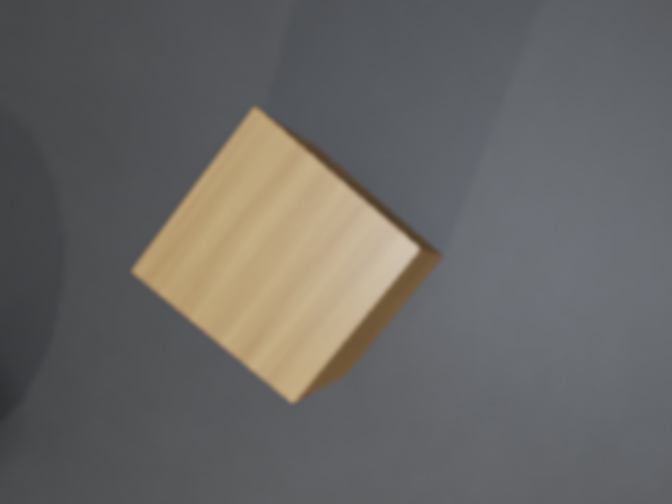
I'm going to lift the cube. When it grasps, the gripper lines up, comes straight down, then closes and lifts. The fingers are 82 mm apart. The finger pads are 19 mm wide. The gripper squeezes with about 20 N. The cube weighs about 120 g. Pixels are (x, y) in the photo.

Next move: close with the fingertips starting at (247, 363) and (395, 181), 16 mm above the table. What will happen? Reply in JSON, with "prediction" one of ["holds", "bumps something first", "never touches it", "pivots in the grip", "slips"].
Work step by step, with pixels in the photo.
Way in: clear.
The fingers overlap it by 42 mm from their tips.
Width at the pads: 58 mm
Once gripped, the pads press on it head-on.
Weight: about 120 g
Center of mass: (306, 262), 3 mm horizontally from the middle of where it's gripped
The pads can hold that.
Answer: {"prediction": "holds"}
